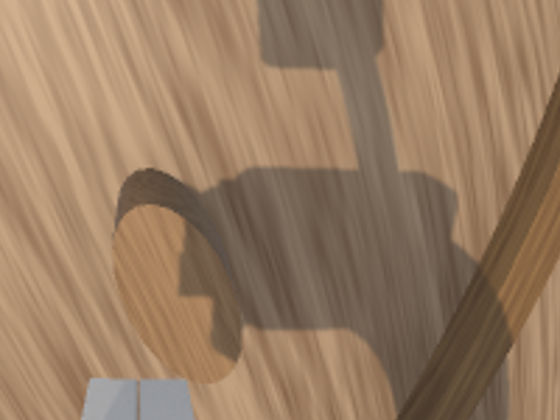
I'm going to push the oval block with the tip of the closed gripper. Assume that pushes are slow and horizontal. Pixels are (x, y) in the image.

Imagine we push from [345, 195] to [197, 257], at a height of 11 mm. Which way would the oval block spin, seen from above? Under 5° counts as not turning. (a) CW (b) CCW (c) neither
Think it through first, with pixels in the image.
In the image, it goes mostly left.
The center of mass is at [177, 276]. Projected to the push's height, it's at [176, 268].
The push's line passes through the center of mass.
Pushing left, through the center of mass, slides it with almost no turn.
Answer: c
